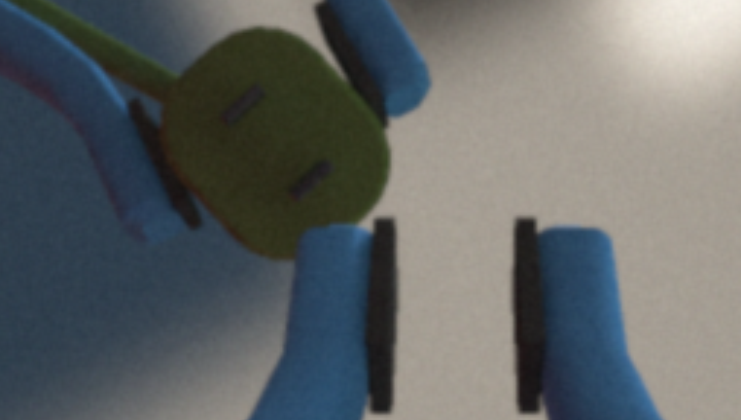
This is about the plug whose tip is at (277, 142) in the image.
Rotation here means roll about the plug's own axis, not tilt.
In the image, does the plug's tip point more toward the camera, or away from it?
toward

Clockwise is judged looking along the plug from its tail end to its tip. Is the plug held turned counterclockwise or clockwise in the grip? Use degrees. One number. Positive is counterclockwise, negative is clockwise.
-15
